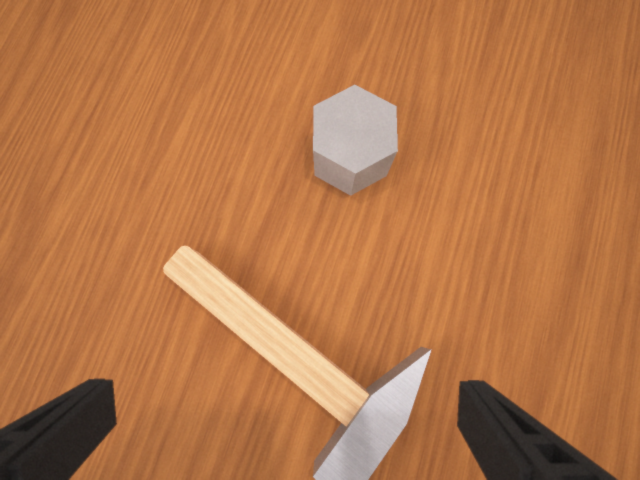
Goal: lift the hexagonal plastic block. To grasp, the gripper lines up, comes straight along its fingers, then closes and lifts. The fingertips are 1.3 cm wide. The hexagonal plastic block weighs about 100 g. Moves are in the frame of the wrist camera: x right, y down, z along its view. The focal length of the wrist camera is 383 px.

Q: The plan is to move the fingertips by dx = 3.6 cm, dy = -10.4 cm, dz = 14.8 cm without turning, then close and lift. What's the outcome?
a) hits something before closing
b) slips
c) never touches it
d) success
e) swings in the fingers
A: d

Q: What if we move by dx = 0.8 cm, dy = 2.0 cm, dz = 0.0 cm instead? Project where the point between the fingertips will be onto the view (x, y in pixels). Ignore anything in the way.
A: (316, 477)

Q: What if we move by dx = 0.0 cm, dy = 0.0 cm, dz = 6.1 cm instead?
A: (298, 341)

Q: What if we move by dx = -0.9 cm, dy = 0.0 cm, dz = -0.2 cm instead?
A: (248, 406)

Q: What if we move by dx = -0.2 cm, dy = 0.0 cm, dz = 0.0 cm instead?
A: (279, 402)

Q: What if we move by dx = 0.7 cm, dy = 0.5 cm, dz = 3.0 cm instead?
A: (314, 379)

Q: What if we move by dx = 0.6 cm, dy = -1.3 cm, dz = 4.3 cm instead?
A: (311, 320)

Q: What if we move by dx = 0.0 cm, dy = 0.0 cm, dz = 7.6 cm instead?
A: (300, 333)
